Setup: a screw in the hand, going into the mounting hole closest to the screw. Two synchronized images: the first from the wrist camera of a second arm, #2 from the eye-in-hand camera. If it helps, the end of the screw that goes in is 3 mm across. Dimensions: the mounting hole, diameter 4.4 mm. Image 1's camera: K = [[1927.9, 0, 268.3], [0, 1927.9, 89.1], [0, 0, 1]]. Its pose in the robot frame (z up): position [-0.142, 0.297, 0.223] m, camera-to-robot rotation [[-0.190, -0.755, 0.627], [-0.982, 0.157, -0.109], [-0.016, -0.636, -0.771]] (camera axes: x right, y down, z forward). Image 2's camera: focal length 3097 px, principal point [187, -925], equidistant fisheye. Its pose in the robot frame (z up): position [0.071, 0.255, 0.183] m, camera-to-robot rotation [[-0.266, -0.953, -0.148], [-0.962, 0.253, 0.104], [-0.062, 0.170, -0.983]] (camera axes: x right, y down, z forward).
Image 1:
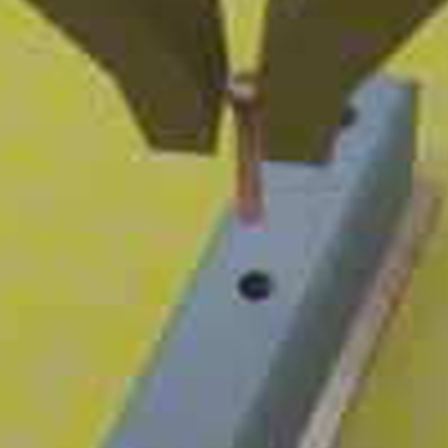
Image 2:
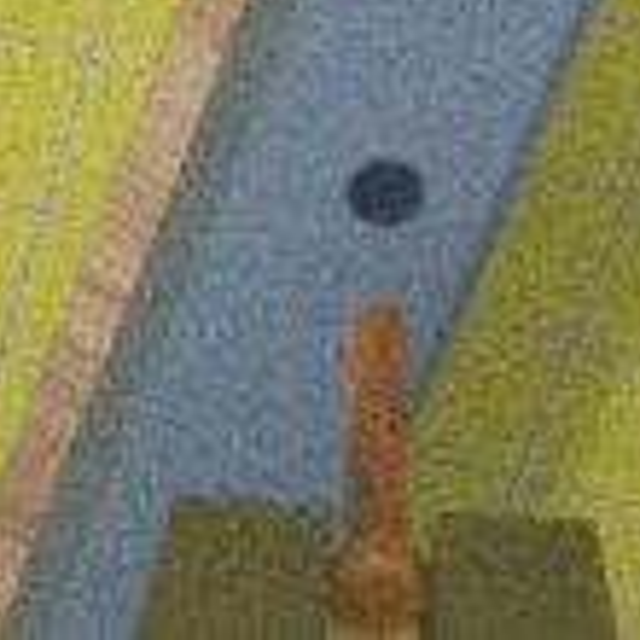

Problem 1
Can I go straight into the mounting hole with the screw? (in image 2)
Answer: Yes. It's lined up and straight, so guide it straight in.
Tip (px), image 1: [250, 215]
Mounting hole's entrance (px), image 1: [255, 285]
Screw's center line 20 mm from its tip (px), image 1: [246, 105]
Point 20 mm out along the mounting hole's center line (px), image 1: [251, 185]
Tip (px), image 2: [378, 322]
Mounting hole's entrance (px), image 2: [385, 193]
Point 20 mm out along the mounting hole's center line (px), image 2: [384, 391]
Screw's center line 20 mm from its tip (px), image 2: [377, 552]
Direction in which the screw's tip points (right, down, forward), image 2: [0.06, -0.18, 0.98]
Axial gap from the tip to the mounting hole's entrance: 13.9 mm
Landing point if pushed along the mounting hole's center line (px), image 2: [380, 189]
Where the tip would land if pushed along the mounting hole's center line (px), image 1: [253, 283]
